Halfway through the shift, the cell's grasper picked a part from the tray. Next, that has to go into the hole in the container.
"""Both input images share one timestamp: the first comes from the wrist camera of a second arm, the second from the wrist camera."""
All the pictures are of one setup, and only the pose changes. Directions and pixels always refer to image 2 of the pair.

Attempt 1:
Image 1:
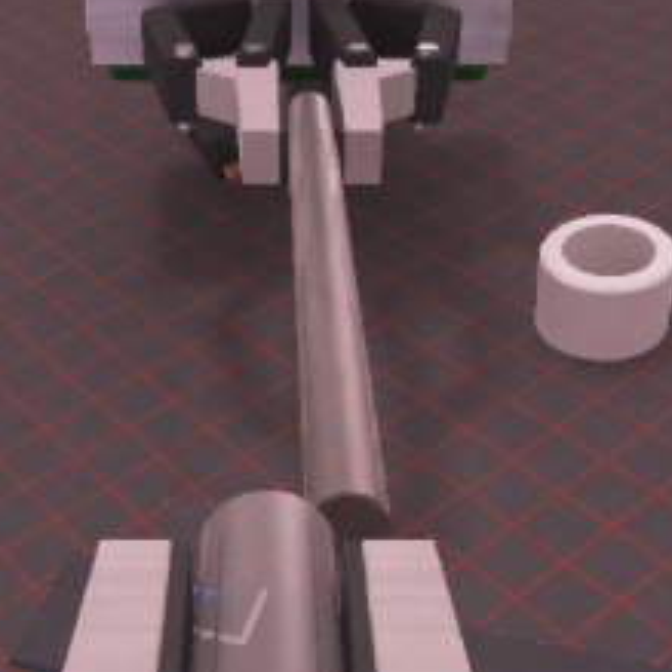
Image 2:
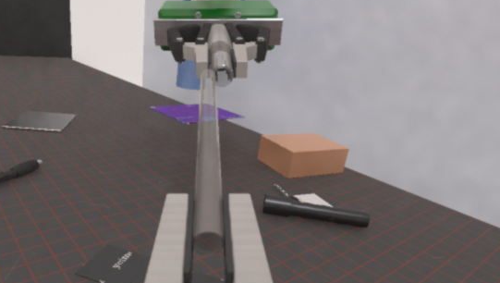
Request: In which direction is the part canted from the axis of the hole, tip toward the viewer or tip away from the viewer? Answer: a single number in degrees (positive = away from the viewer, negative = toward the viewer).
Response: 0
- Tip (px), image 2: (208, 76)

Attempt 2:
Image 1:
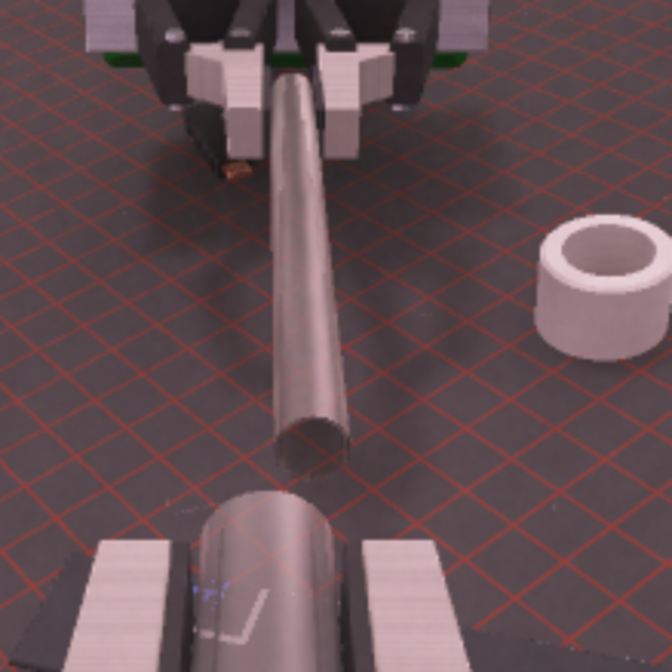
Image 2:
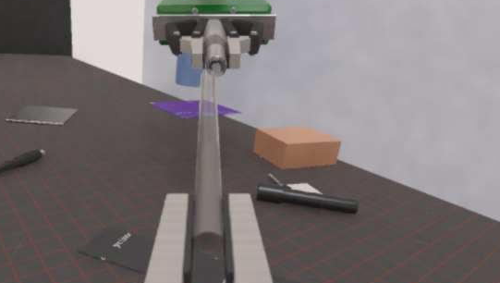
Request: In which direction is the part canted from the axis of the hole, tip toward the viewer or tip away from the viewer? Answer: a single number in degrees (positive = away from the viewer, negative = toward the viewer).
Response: 0
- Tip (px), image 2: (208, 76)

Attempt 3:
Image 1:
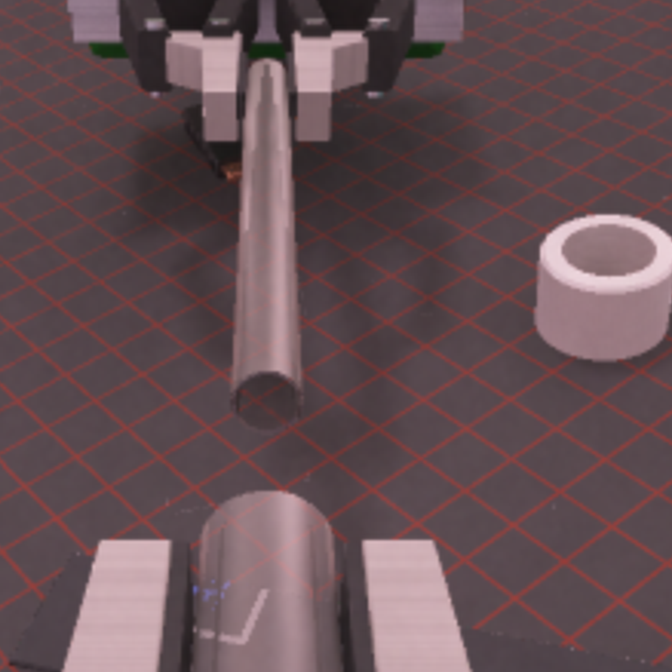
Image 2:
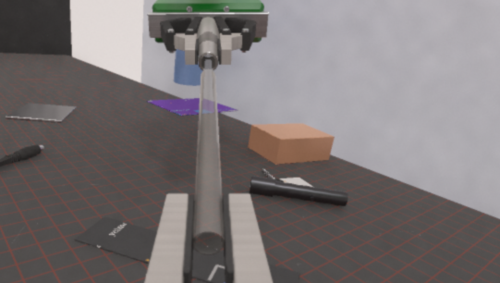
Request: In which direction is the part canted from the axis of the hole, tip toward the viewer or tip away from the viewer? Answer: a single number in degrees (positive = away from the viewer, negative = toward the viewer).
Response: 0
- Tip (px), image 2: (208, 76)

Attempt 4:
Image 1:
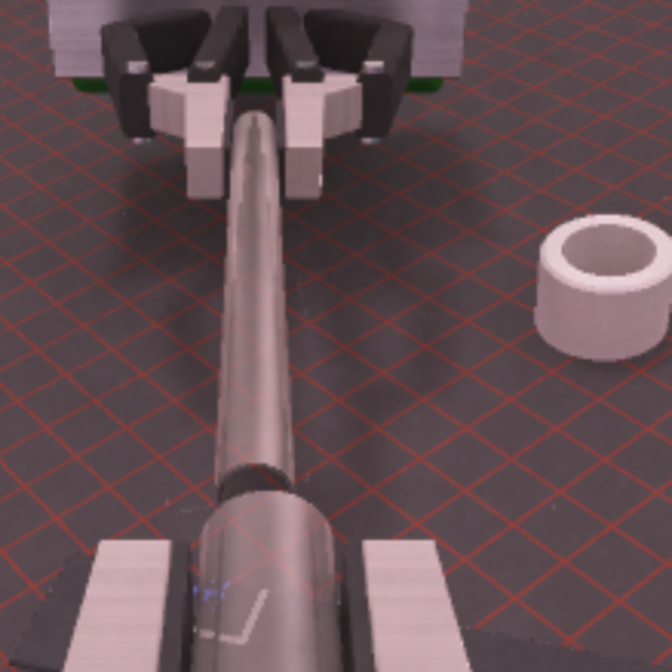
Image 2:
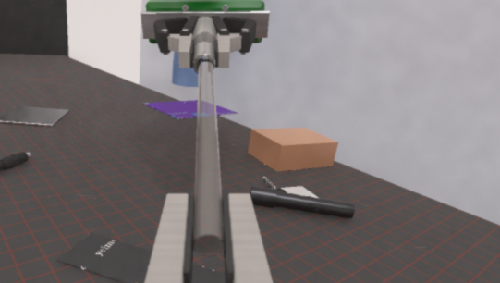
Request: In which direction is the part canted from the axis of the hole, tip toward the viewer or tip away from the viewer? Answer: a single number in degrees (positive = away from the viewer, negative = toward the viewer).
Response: -2
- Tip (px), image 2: (206, 68)
